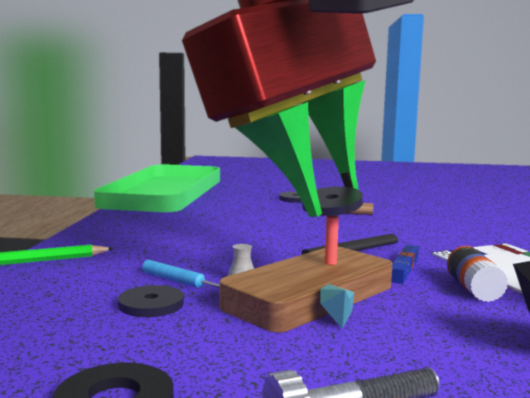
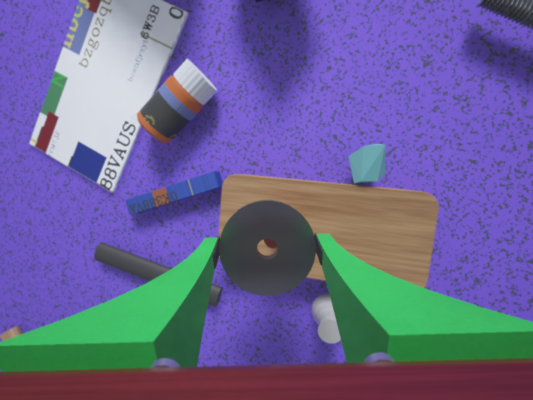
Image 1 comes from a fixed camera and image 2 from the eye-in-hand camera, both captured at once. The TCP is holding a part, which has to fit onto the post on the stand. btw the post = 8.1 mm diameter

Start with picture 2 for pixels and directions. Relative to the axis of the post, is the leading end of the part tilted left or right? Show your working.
Leading end at (267, 245)
10 mm back along its center line: (267, 252)
If it were straight, that would be at (262, 251)
The difference has a component of 4.7 px right
At about 2.46 px/mm, that's 4.7 / 2.46 = 1.9 mm
Its tail end leans asin(1.9 / 10) = 11° that way, so its leading end points left
So: left

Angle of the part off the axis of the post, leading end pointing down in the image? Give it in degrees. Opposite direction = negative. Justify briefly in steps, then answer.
Leading end at (267, 245)
10 mm back along its center line: (267, 252)
If it were straight, that would be at (262, 251)
The difference has a component of 0.3 px down in the image
At about 2.46 px/mm, that's 0.3 / 2.46 = 0.1 mm
Its tail end leans asin(0.1 / 10) = 1° that way, so its leading end points up in the image
So: -1

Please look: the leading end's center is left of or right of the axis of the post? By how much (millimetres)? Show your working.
Leading end at (267, 245), post at (272, 240)
Gap along the axis ≈ 7.4 mm
Pushed straight on, it lands at (270, 241)
Its miss has a component of 2.0 px left
Scale that way ≈ 2.15 px/mm
Offset = 2.0 / 2.15 = 0.9 mm
So: left, 0.9 mm
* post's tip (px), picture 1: (332, 216)
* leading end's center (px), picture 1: (332, 204)
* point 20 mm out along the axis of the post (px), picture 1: (333, 186)
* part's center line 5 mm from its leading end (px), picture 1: (331, 197)
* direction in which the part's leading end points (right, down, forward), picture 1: [0.12, 0.94, 0.33]
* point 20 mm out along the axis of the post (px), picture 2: (263, 251)
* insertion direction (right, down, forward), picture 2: [0.20, -0.08, 0.98]
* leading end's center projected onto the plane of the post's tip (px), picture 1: (332, 215)
